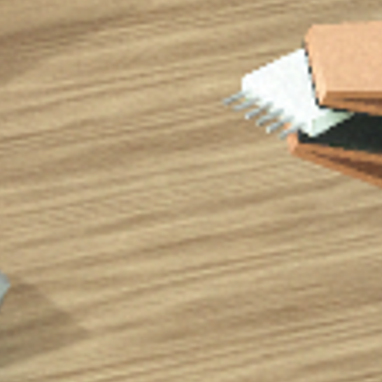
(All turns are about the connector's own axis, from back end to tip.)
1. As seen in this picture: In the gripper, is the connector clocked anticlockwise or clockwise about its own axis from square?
anticlockwise
